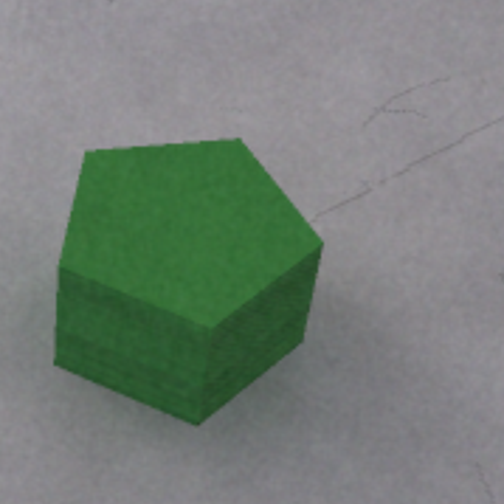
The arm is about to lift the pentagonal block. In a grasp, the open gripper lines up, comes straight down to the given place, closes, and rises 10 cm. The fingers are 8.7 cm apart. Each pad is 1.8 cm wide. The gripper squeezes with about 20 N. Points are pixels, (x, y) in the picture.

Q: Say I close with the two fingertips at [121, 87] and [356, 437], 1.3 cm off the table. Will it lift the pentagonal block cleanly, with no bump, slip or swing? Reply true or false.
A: true
